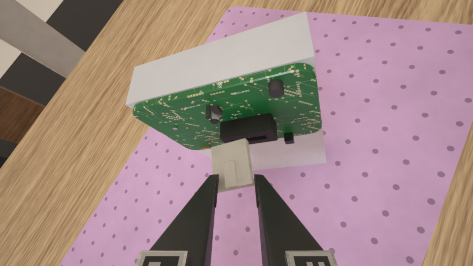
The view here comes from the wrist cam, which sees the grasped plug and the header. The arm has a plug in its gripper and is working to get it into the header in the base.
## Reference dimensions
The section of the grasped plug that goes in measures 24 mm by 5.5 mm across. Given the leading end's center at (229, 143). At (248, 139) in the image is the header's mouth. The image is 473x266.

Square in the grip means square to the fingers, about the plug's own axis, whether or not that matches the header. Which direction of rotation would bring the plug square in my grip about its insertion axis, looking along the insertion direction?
Clockwise
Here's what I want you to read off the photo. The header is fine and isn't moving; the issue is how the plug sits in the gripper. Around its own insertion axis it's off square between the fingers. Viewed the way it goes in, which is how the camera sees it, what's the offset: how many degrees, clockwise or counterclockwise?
22 degrees counterclockwise
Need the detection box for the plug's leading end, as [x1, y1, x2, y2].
[211, 137, 248, 149]
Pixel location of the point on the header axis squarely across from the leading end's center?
(249, 147)
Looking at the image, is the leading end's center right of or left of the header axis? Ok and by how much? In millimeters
12.9 mm left
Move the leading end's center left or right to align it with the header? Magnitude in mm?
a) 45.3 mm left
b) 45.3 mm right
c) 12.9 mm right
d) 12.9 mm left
c
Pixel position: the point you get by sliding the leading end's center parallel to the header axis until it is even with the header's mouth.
(229, 136)
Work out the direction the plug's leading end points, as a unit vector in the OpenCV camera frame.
[-0.10, -0.88, 0.45]
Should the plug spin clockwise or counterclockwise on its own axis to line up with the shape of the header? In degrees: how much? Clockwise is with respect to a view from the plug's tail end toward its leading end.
1 deg clockwise
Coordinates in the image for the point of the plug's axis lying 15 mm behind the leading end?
(231, 165)
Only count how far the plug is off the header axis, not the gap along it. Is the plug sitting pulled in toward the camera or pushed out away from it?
Pulled in toward the camera, 6.2 mm.
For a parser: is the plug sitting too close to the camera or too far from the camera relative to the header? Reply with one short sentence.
It is too close to the camera.
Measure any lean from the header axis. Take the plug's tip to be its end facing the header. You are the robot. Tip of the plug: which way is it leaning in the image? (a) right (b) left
b
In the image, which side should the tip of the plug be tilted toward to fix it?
Right
